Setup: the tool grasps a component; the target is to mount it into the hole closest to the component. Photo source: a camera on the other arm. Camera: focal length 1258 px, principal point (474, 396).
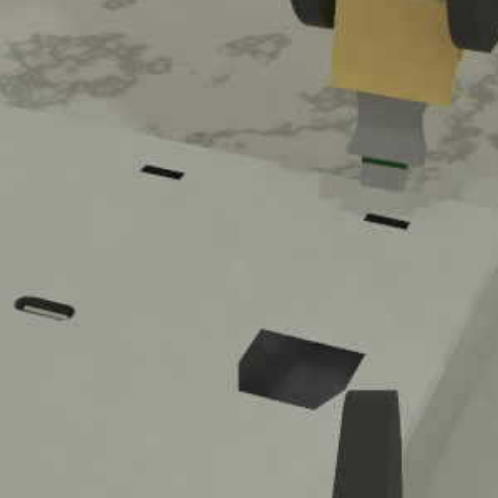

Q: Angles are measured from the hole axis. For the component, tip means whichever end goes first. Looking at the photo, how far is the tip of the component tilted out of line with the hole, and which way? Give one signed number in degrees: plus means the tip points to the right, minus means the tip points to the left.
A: -7°
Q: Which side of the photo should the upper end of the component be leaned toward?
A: The left.
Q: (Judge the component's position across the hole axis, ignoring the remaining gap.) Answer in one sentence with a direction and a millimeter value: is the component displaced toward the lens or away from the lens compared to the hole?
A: It is displaced 1.3 mm toward the lens.
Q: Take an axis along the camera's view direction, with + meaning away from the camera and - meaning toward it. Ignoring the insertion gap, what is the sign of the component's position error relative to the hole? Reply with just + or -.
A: -
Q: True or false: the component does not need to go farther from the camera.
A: False
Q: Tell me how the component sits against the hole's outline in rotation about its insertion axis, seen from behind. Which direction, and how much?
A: Counterclockwise, 13 degrees
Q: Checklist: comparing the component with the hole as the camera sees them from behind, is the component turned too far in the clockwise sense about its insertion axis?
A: No
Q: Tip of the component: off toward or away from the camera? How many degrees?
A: Toward, 3°
